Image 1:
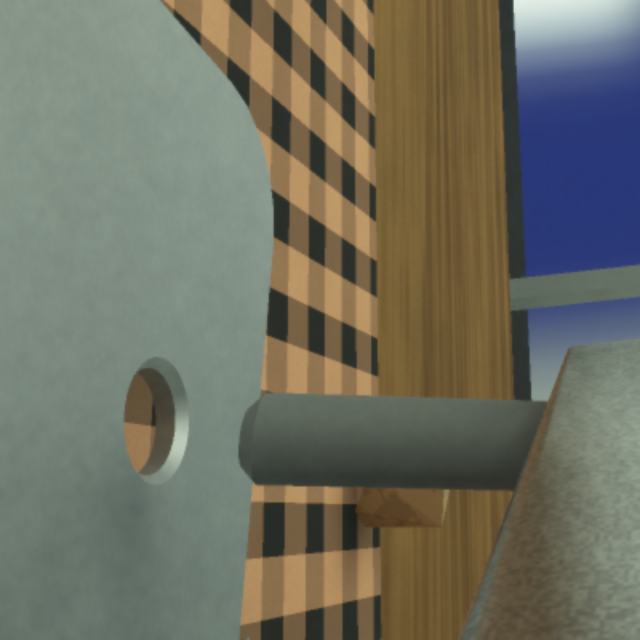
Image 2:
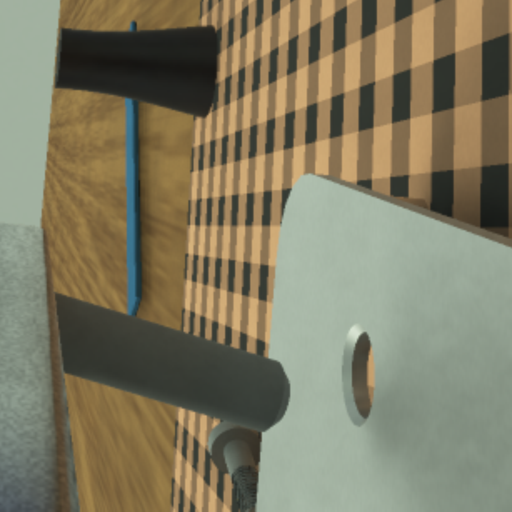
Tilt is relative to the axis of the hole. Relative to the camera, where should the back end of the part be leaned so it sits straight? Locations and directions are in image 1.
Toward the camera

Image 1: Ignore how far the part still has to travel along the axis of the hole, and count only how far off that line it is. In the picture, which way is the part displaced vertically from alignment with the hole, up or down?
Down

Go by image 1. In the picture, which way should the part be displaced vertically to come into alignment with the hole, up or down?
Up

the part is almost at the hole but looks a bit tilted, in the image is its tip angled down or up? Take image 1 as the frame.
its tip is angled up.

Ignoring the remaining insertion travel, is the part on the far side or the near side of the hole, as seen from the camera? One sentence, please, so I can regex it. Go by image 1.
It is on the near side.
